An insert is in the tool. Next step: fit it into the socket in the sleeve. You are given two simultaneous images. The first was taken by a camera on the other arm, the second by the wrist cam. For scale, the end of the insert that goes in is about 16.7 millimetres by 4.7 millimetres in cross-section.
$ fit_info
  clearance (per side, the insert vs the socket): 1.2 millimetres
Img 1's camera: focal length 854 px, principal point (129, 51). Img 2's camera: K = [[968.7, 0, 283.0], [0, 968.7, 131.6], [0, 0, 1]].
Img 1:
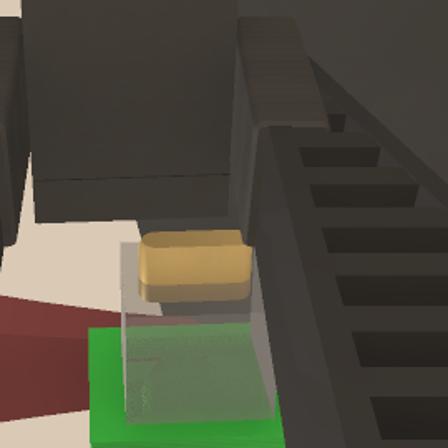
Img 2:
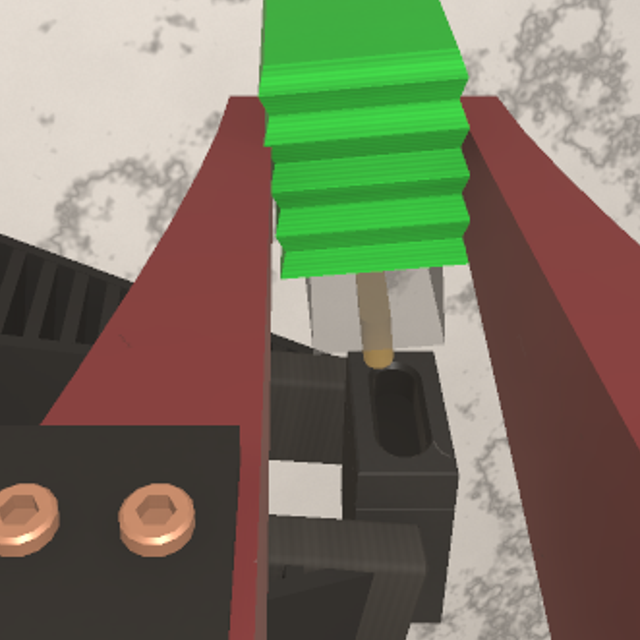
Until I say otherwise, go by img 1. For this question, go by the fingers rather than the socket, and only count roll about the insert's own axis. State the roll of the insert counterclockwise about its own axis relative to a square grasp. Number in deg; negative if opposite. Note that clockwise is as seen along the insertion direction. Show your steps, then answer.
Across its tip, its midline runs from (142, 240) to (248, 236)
Square in the fingers, that would run from (142, 240) to (248, 236)
So it's rolled about 0°
Answer: 0
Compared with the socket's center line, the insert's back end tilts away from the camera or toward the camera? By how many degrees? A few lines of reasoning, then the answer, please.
Tip at (195, 238)
30 mm back along its center line: (192, 404)
If it were straight, that would be at (191, 389)
The difference has a component of 15.1 px toward the camera
At about 4.9 px/mm, that's 15.1 / 4.9 = 3.1 mm
Its back end leans asin(3.1 / 30) = 6° that way, so its tip points away from the camera
Answer: Toward, 6°
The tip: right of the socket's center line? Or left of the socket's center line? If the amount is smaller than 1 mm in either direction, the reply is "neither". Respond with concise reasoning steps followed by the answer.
Tip at (195, 238), socket at (129, 192)
Gap along the axis ≈ 6.4 mm
Pushed straight in, it lands at (196, 202)
Its miss has a component of 67.6 px right
Scale that way ≈ 6.89 px/mm
Offset = 67.6 / 6.89 = 9.8 mm
Answer: Right
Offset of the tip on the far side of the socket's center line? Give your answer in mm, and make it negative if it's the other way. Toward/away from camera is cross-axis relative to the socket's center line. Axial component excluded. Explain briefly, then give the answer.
Img 1: tip at (195, 238), socket at (129, 192)
Img 2: tip at (375, 334), socket at (398, 406)
Let g be the gap along the axis, d the offset away from img 1's camera, and s the offset to the right in img 1
s ≈ 9.8 mm
In img 1 it looks 6.8 mm out along the axis: 0.83 g - 0.56 d + 0.03 s = 6.8
In img 2 it looks -4.7 mm across the axis (right is positive): 0.97 d - 0.25 s = -4.7
Solving: g = 6.3 mm, d = -2.3 mm
Answer: -2.3
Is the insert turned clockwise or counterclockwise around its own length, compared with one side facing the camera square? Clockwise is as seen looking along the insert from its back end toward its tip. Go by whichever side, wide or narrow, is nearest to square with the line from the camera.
Clockwise
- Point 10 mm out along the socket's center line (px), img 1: (129, 247)
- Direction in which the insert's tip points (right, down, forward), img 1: [-0.01, -0.95, -0.32]
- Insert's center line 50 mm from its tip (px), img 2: (355, 51)
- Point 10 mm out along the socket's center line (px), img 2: (402, 357)
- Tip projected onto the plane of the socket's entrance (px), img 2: (373, 364)
